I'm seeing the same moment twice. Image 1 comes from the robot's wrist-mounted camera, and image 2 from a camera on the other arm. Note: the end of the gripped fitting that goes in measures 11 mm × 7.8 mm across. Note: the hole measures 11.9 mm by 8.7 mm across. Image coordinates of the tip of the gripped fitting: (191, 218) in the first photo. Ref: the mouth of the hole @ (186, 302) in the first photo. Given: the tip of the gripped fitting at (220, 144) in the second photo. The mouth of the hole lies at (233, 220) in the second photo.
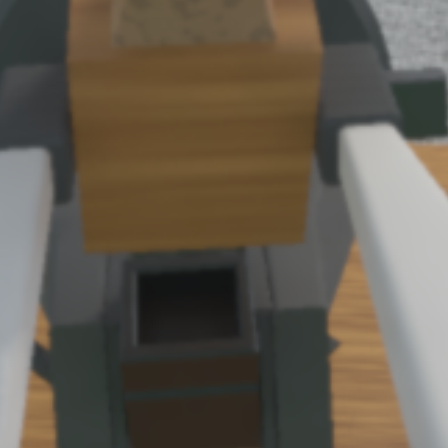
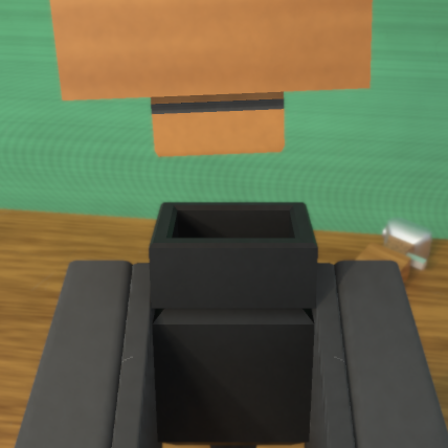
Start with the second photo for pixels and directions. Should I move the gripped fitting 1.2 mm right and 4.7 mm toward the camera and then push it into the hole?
Not yet. That move goes the wrong way. Swing the gripped fitting's tail end 2° right, pivoting on its tip. Shift the gripped fitting 1.2 mm right and 4.7 mm away from the camera. Then guide it straight in.
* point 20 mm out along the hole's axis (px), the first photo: (178, 195)
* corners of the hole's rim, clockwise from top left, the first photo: (136, 271), (234, 264), (240, 335), (136, 342)
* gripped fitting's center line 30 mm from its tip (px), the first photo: (191, 41)
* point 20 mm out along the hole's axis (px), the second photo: (233, 12)
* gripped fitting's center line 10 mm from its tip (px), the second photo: (215, 28)
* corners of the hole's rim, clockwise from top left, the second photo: (177, 206), (289, 206), (295, 236), (170, 236)
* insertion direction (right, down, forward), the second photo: [0.00, 0.92, 0.38]
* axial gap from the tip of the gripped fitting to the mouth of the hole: 9.0 mm
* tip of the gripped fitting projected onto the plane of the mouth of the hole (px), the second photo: (221, 238)
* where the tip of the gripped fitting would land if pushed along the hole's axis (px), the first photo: (194, 264)
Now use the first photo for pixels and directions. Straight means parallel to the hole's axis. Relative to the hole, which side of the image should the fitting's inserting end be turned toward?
Right
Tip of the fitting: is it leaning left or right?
Left.
